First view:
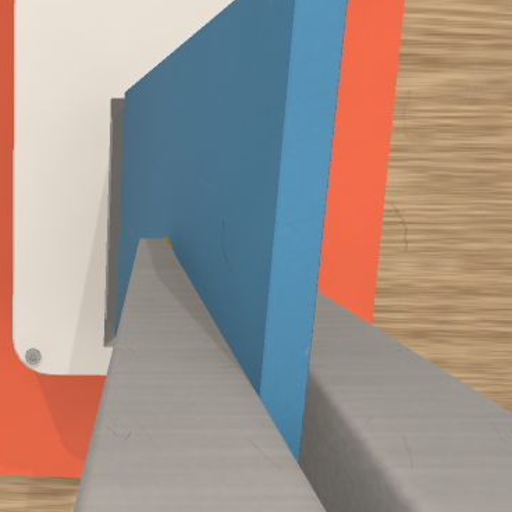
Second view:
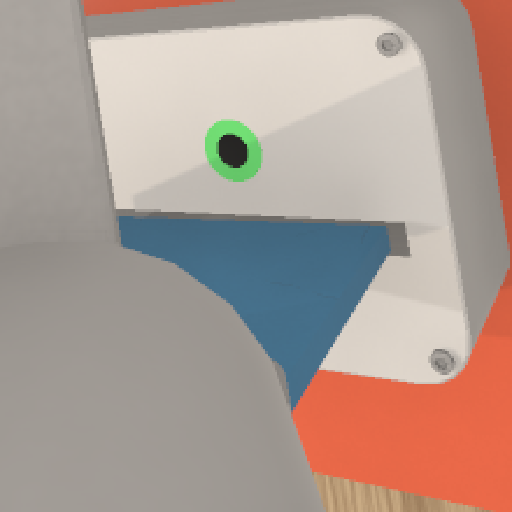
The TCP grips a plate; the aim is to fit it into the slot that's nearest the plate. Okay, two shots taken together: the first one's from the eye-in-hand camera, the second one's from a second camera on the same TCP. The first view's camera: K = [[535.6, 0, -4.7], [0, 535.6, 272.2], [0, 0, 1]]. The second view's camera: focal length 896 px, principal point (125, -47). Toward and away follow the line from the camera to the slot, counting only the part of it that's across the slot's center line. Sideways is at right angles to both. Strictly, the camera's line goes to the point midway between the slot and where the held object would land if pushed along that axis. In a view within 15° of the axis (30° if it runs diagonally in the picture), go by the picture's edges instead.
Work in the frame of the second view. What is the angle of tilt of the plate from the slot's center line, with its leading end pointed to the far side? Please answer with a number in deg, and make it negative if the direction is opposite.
1
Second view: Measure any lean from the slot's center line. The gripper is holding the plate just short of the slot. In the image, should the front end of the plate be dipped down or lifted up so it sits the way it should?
down
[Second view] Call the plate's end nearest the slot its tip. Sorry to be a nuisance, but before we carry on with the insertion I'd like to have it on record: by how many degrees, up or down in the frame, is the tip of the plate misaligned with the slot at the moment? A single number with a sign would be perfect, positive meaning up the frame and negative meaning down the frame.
+2°
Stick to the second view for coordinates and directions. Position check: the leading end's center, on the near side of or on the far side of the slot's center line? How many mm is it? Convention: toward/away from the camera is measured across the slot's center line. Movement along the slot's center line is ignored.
0.2 mm to the far side
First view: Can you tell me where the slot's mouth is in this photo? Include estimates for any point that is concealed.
(119, 226)
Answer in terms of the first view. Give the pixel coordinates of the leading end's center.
(128, 222)
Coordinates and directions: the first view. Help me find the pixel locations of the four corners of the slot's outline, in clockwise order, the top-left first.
(111, 98), (136, 97), (127, 347), (103, 347)
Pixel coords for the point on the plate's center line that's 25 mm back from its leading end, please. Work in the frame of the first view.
(152, 232)
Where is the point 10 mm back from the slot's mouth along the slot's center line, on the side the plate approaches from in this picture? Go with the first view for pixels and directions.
(127, 228)
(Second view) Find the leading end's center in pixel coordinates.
(230, 231)
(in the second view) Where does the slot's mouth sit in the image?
(246, 230)
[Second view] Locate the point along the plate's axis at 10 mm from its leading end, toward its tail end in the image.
(208, 253)
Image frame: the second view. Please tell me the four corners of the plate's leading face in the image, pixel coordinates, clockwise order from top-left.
(97, 215), (386, 225), (391, 250), (101, 235)
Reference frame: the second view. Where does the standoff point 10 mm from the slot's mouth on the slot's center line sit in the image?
(224, 251)
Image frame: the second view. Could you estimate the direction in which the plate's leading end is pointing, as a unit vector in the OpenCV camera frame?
[0.51, -0.15, 0.85]
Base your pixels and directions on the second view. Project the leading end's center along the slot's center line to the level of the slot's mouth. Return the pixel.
(239, 223)
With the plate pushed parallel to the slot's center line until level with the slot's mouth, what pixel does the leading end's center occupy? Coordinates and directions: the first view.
(125, 221)
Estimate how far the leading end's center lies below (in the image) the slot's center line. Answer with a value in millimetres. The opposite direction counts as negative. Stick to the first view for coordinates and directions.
-1.3
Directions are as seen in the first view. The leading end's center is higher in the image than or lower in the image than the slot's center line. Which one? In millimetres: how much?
1.3 mm higher
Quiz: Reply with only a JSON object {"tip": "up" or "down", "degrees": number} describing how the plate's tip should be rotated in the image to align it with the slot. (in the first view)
{"tip": "down", "degrees": 2}
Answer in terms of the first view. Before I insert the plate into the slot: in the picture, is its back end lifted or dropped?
Dropped
